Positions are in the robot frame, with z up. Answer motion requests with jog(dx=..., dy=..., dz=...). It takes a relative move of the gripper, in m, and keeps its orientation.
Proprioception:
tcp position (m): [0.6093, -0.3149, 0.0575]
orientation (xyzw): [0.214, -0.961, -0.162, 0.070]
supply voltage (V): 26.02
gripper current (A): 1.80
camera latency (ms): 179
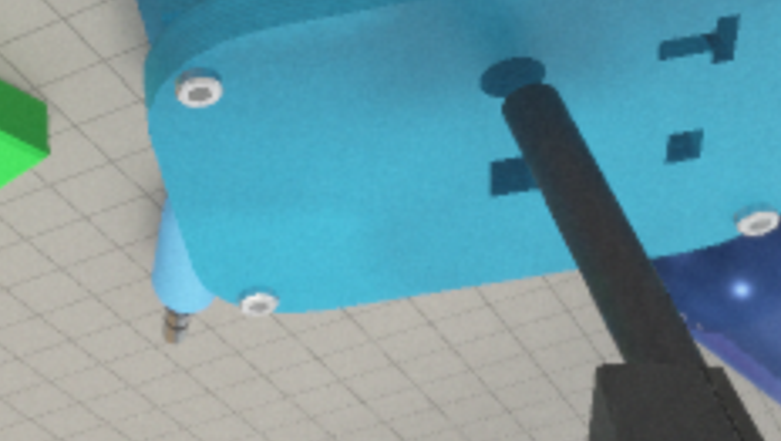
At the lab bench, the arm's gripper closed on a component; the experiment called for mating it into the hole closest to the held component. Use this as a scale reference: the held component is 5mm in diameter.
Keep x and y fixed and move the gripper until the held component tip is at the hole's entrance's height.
jog(dx=0.0000, dy=0.0000, dz=-0.0031)
